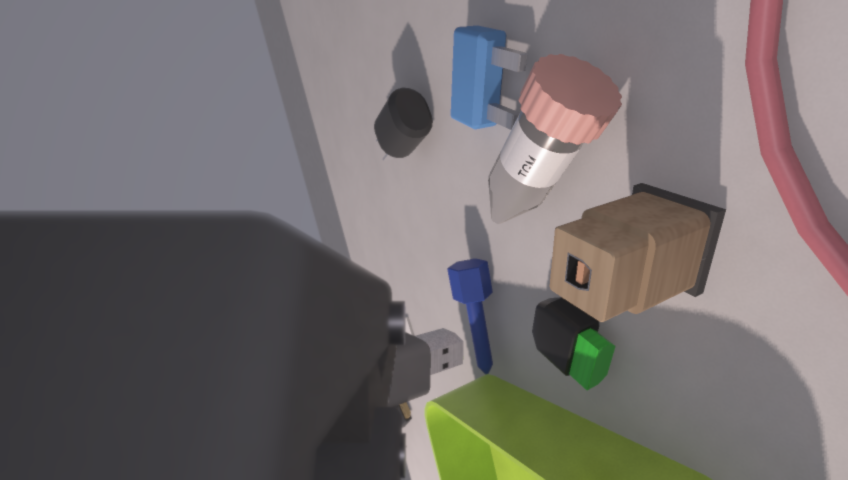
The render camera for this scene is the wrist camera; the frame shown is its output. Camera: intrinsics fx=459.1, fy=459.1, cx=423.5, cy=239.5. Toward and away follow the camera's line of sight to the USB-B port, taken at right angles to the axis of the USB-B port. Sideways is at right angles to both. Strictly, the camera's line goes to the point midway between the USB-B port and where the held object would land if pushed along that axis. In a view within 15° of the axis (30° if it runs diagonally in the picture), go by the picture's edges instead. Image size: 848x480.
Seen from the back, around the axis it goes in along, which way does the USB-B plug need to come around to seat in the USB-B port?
Clockwise
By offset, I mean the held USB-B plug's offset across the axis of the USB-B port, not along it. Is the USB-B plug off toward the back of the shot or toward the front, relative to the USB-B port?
Toward the back
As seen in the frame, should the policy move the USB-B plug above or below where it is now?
Above
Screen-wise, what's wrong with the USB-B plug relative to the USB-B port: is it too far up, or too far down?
It's too far down on the screen.
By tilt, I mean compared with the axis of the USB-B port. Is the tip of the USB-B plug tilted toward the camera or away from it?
away
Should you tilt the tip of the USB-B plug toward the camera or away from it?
toward
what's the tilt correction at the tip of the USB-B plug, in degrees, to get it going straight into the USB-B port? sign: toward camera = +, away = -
+14°
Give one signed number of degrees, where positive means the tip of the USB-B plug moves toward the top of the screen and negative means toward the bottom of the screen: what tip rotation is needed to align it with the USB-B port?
5
